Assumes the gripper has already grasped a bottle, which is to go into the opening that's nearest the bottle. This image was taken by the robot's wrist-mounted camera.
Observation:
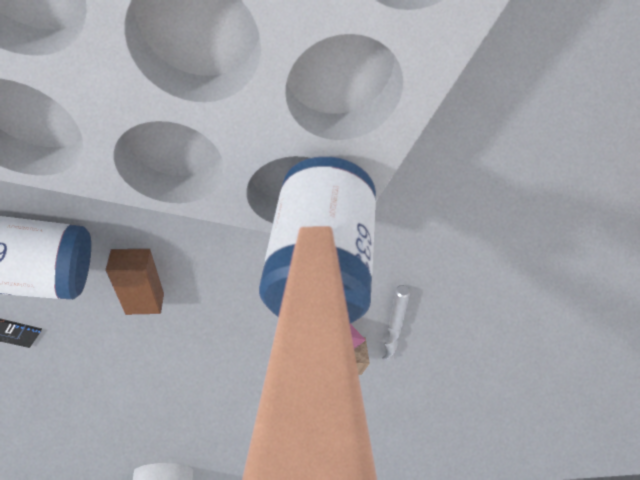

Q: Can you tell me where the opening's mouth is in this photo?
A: (295, 194)

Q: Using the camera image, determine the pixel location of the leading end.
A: (329, 188)

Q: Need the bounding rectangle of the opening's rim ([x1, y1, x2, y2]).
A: [246, 156, 343, 226]

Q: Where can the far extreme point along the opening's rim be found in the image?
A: (299, 226)

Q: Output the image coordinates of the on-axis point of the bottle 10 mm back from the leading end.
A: (326, 209)

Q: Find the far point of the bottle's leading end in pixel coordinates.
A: (331, 216)

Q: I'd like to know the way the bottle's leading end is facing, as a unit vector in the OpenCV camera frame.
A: [0.11, -0.77, 0.63]

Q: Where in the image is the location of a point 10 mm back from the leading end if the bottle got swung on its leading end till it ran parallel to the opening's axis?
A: (332, 209)

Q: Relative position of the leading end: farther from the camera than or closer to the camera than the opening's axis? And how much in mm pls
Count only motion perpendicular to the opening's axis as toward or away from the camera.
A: 3.7 mm closer

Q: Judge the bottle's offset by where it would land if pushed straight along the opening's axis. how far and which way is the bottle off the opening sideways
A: 12.4 mm right

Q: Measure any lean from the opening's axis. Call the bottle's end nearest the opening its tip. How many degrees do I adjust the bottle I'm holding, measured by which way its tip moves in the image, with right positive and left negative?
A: -11°

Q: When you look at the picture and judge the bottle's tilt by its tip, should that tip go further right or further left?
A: The tip should go further left.

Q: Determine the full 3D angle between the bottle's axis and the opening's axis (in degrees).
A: 11

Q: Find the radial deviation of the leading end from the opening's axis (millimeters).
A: 12.9
